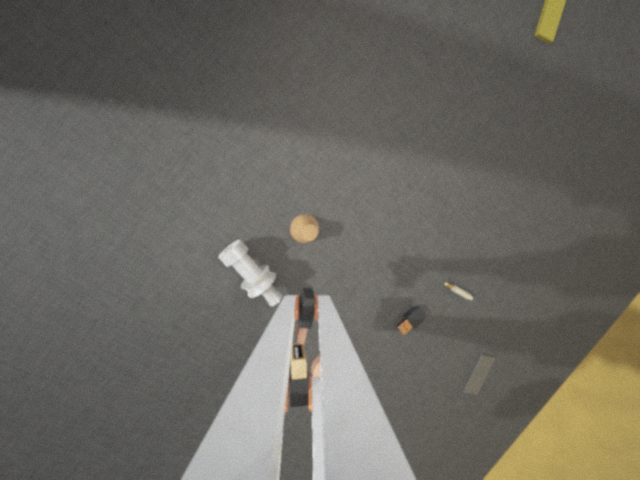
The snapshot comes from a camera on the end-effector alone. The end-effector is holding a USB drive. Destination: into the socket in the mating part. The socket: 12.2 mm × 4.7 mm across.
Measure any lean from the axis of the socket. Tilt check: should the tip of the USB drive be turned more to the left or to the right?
right
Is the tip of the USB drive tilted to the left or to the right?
The tip is tilted to the left.
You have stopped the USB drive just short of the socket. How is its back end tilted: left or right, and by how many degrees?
Right, 11°
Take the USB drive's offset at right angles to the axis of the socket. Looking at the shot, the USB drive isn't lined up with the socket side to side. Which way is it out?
Right
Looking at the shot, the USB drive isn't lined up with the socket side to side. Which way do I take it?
Left
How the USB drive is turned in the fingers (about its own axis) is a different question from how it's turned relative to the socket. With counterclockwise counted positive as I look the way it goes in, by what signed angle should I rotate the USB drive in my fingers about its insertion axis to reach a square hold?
-7°
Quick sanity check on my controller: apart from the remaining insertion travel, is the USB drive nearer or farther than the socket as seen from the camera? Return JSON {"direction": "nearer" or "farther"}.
{"direction": "nearer"}
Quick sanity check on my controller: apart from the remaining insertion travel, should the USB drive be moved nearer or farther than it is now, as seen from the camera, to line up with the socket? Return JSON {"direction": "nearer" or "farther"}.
{"direction": "farther"}
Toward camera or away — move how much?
2 mm away from the camera.
